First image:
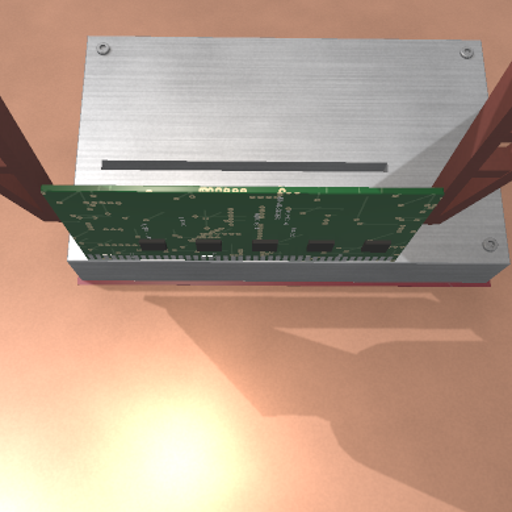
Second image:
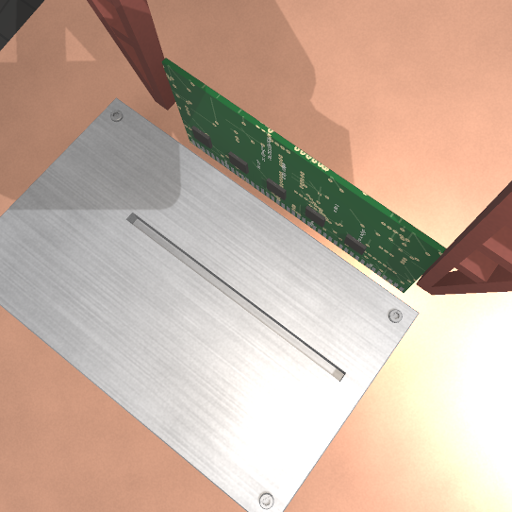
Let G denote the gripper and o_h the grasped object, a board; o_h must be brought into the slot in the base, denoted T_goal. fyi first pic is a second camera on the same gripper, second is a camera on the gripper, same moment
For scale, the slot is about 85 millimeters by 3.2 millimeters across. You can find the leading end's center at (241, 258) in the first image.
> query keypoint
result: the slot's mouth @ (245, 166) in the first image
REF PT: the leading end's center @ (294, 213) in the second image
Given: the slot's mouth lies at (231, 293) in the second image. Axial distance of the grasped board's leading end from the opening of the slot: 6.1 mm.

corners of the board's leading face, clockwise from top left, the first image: (95, 254), (387, 256), (387, 261), (95, 259)
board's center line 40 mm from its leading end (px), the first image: (243, 193)
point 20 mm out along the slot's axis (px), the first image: (245, 129)
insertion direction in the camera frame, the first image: [-0.01, 0.29, 0.96]
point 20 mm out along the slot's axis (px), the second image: (224, 277)
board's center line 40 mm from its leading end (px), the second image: (296, 153)
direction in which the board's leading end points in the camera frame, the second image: [-0.01, 0.29, 0.96]
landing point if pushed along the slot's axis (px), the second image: (293, 219)
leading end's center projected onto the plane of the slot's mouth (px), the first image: (241, 265)
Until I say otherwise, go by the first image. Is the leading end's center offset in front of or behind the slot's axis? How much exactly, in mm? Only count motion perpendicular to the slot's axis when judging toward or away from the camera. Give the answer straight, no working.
in front, 31 mm
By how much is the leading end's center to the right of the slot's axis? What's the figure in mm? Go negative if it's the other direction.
0
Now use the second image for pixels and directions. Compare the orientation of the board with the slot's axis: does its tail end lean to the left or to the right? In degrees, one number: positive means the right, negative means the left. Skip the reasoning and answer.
0
